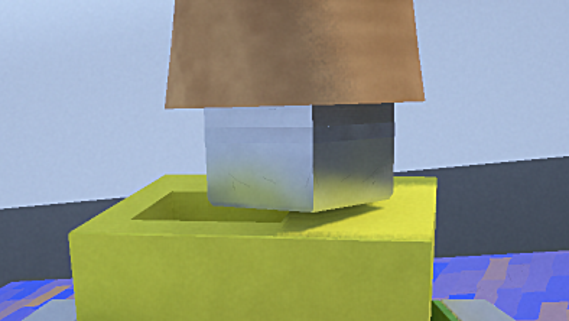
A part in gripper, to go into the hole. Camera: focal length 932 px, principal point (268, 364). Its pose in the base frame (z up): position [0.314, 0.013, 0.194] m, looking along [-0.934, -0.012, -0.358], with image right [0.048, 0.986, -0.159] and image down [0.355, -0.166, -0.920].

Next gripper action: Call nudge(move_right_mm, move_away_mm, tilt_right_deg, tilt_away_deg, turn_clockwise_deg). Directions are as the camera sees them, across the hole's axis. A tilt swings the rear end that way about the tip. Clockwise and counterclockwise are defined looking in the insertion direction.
nudge(-10.3, 5.0, 0, -5, -30)
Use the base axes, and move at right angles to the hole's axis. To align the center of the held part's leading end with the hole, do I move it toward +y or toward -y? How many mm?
10.0 mm -y
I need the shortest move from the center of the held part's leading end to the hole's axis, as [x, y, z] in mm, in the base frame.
[-5.3, -10.0, 1.4]
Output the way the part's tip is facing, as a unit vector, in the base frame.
[0.09, -0.14, -0.99]
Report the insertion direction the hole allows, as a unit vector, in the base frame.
[0.00, -0.14, -0.99]
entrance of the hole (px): (221, 205)
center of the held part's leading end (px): (301, 202)
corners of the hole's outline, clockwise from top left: (129, 219), (171, 191), (303, 192), (280, 222)
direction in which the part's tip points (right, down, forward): [0.03, 0.96, 0.27]
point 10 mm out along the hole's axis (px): (218, 127)
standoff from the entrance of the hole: 1.2 mm
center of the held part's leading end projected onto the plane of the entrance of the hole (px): (301, 211)
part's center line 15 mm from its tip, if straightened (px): (300, 78)
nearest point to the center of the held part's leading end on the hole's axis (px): (221, 196)
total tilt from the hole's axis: 5°
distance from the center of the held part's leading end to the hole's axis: 11.4 mm
